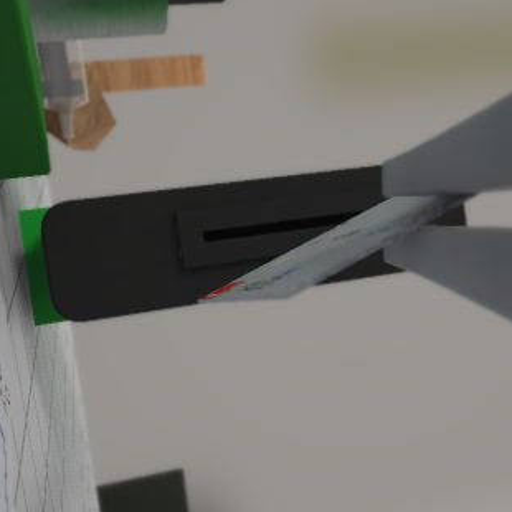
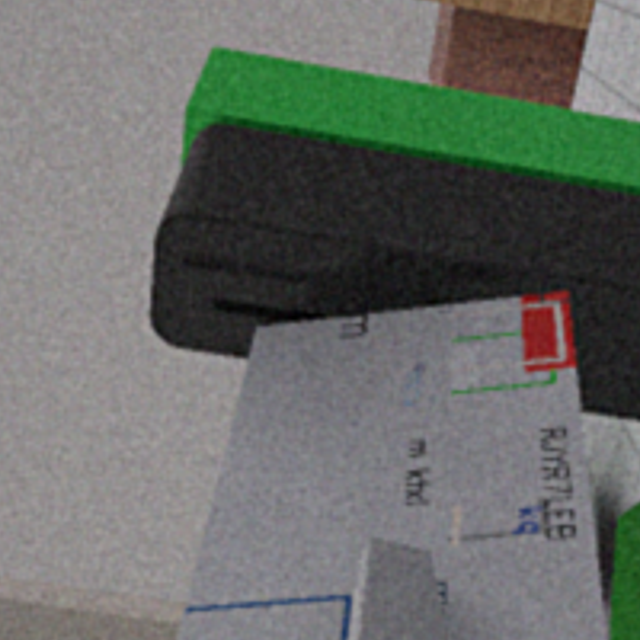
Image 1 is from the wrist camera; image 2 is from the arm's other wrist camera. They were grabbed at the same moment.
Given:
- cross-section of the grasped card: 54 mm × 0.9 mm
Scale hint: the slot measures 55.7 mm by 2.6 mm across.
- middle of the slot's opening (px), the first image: [320, 221]
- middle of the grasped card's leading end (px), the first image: [301, 247]
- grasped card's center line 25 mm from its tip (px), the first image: [331, 238]
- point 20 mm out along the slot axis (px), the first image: [344, 217]
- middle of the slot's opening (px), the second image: [371, 329]
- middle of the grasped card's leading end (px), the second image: [409, 311]
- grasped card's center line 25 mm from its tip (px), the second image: [402, 396]
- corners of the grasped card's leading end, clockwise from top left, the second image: [264, 325], [558, 292], [559, 296], [265, 330]
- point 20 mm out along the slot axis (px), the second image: [366, 391]
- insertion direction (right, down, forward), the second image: [0.03, -0.58, 0.81]
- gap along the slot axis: 1.2 mm
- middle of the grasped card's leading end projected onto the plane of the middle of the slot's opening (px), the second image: [409, 308]
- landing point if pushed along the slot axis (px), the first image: [299, 247]
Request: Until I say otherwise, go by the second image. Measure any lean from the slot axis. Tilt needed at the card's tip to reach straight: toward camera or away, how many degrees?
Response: Away, 3°
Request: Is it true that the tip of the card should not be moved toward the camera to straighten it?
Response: Yes
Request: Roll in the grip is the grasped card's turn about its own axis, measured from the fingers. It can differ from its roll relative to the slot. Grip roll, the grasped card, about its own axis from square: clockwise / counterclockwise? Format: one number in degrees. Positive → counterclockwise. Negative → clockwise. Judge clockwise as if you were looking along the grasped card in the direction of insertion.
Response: +25
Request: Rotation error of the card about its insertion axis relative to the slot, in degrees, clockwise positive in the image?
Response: -19
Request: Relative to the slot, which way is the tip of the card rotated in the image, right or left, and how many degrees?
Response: Right, 2 degrees
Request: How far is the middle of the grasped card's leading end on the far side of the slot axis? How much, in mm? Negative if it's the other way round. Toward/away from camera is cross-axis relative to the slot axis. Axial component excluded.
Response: -4.6
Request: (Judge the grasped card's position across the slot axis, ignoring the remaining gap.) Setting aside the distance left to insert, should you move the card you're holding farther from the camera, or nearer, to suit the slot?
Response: Farther
